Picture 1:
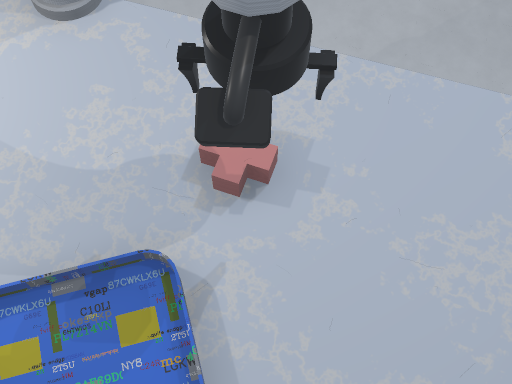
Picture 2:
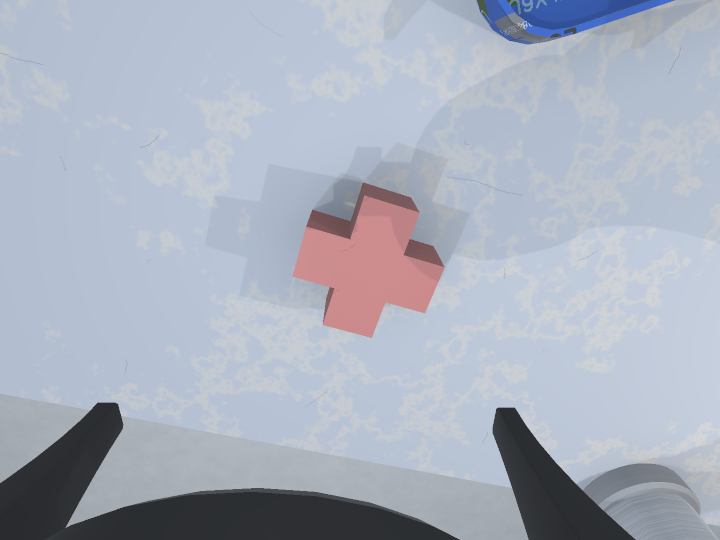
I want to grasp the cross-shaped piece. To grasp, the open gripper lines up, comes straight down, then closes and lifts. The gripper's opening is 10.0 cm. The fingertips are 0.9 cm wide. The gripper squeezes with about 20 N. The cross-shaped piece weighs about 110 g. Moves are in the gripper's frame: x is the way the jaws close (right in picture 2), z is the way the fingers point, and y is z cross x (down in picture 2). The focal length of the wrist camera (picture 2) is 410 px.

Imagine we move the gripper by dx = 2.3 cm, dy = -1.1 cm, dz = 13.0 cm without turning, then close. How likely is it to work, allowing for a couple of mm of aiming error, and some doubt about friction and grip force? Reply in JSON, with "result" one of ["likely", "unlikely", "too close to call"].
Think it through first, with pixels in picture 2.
Open fingertips: [283, 230] and [464, 234]
Their height above the table: 2.0 cm
Way in: clear.
The fingers overlap it by 1.3 cm from their tips.
Width at the pads: 5.9 cm
Once gripped, the pads press on it about 20° from head-on.
Weight: about 110 g
Center of mass: [367, 260], 1.9 cm horizontally from the middle of where it's gripped
The pads can hold that.
Answer: {"result": "likely"}
